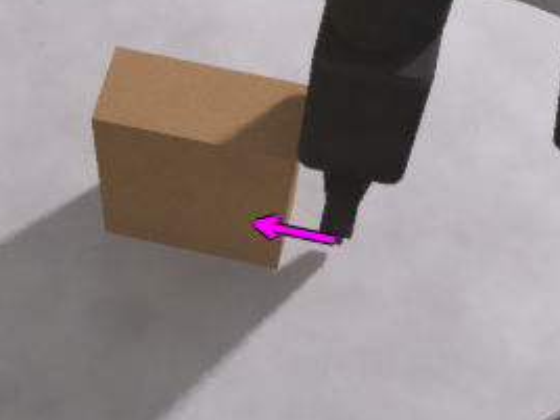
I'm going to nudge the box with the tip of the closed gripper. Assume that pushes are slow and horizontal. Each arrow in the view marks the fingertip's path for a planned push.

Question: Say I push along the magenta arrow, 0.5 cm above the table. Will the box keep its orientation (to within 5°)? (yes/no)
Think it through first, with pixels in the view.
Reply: The push goes from [332, 240] to [257, 223].
In the view, it goes mostly left.
The center of mass is at [201, 164]. Projected to the push's height, it's at [200, 211].
The push's line passes through the center of mass.
Pushing left, through the center of mass, slides it with almost no turn.
Answer: yes
